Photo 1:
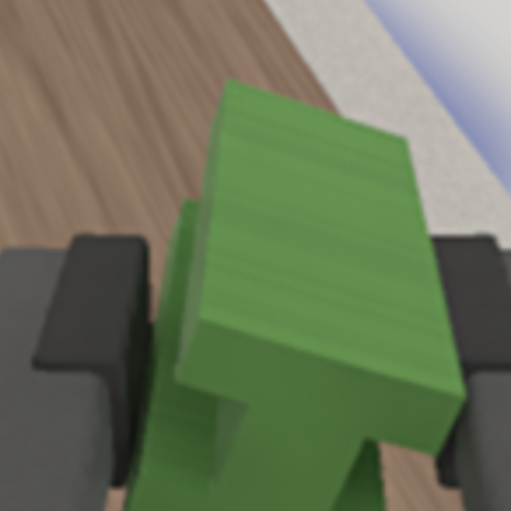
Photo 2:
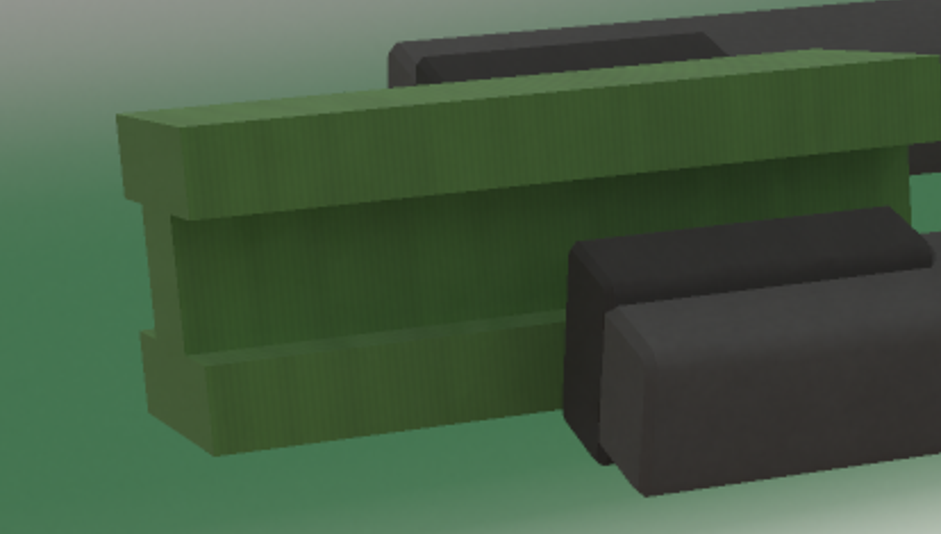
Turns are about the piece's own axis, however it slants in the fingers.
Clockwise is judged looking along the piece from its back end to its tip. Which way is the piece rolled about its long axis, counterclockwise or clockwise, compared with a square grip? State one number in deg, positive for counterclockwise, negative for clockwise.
-20
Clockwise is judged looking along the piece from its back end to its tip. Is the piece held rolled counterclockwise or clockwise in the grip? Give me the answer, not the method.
clockwise
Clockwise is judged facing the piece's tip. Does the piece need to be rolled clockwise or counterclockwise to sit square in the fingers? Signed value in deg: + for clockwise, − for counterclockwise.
20
